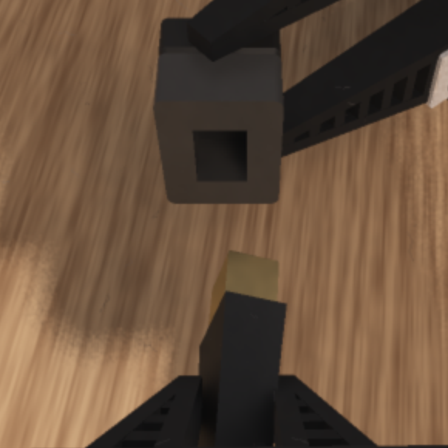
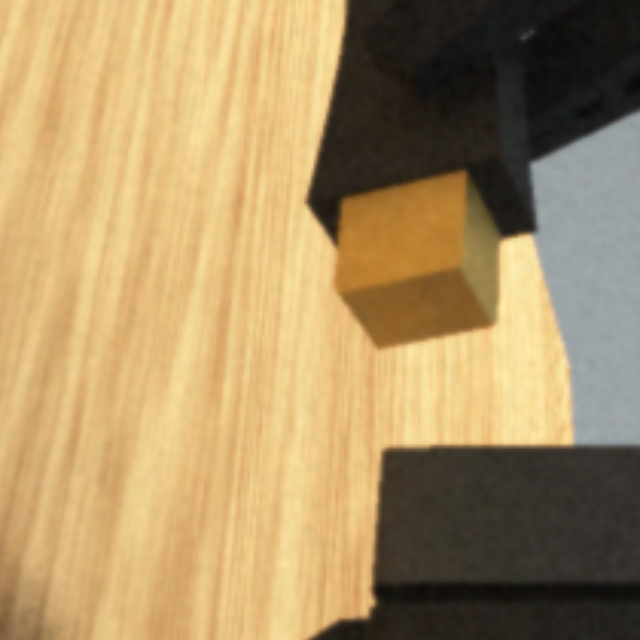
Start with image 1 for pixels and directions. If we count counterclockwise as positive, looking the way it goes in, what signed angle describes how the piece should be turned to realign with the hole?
16°
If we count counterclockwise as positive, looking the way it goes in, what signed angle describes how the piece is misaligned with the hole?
-16°
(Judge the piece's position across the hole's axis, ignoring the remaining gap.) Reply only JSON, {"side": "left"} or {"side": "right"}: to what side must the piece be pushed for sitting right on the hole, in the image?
{"side": "left"}
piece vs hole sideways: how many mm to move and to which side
5.0 mm, left
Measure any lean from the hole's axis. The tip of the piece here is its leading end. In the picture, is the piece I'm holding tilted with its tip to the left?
No
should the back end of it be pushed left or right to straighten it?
right
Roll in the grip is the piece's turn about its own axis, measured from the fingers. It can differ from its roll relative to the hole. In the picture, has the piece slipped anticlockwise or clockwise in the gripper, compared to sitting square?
clockwise
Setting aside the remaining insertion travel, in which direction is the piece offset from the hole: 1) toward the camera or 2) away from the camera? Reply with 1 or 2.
2
